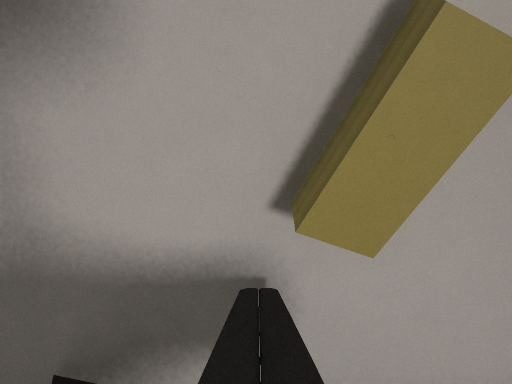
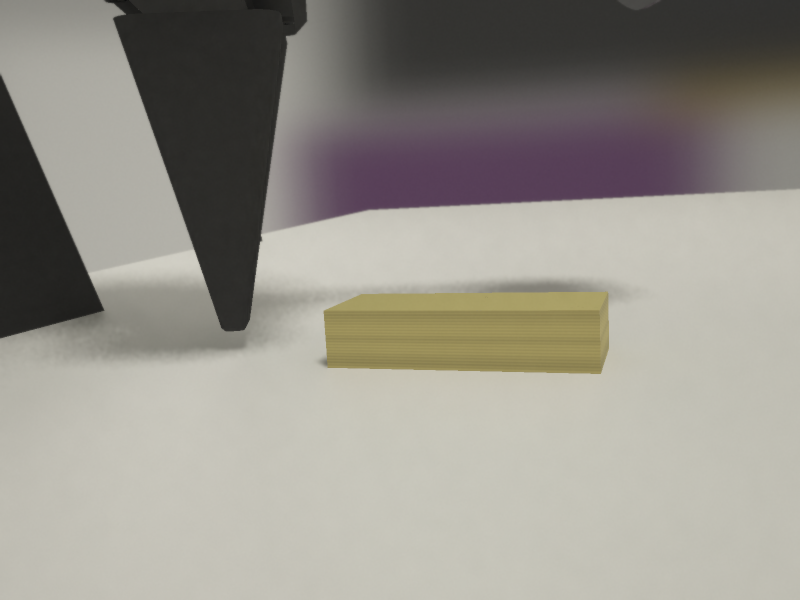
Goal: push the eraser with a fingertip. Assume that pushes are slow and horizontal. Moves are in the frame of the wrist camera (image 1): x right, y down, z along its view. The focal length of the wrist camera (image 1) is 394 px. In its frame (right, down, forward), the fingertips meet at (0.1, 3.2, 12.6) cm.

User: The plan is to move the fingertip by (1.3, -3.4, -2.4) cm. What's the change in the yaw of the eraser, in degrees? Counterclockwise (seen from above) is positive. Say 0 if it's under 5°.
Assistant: -9
